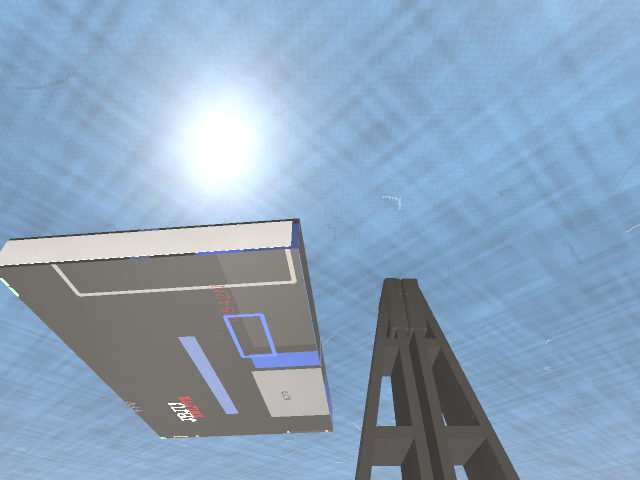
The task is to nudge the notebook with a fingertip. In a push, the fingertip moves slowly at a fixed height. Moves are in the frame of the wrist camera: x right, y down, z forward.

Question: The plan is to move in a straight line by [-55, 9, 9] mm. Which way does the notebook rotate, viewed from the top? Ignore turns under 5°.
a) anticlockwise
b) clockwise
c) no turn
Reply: a

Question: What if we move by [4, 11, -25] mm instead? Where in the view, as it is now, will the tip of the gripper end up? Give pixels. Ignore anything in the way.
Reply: [428, 346]

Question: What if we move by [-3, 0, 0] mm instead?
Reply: [386, 293]

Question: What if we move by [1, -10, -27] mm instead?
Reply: [418, 269]
